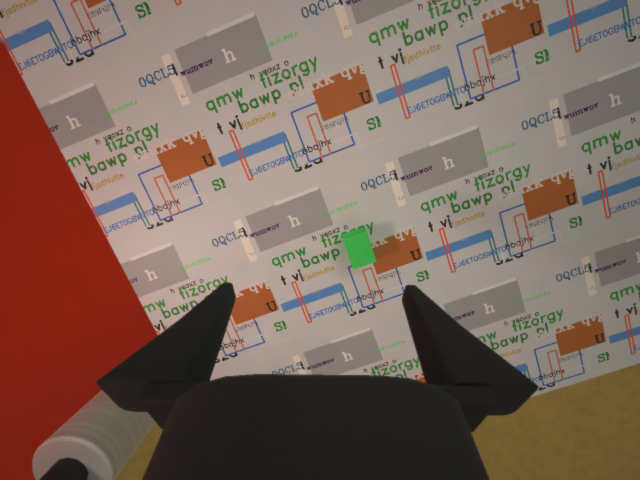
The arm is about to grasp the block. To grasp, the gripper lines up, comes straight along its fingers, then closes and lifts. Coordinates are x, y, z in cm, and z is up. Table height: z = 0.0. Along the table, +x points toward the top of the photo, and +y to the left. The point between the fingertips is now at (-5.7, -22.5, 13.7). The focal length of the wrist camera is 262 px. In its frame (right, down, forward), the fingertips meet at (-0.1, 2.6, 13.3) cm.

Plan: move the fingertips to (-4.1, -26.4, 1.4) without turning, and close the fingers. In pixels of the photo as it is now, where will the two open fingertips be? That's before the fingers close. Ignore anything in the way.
(315, 227) and (405, 228)

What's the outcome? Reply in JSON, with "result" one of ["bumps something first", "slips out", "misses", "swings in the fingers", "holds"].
{"result": "holds"}

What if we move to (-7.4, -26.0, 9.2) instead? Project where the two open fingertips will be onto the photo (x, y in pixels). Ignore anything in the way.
(308, 289) and (433, 290)

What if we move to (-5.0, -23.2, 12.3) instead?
(255, 269) and (409, 270)

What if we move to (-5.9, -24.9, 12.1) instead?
(287, 282) and (438, 284)

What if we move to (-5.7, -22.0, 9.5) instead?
(248, 267) and (377, 268)

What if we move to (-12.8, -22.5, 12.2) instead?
(248, 391) and (389, 392)

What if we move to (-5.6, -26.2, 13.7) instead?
(307, 287) and (477, 289)

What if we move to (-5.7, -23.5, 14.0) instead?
(252, 292) and (426, 294)
